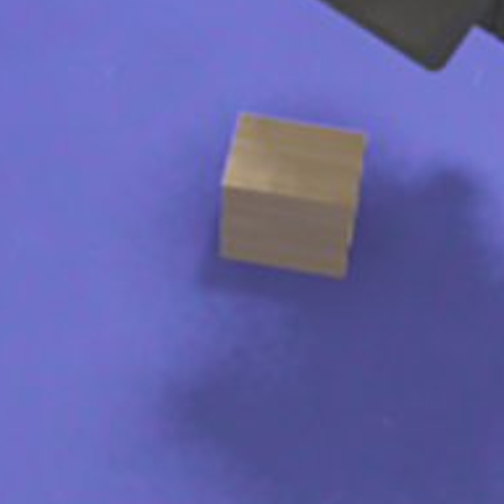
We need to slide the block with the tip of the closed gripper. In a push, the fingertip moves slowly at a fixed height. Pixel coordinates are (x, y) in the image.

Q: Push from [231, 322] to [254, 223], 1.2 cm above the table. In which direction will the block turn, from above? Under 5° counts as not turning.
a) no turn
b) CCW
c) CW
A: c

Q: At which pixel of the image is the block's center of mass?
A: [292, 195]

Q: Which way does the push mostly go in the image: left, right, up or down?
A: up
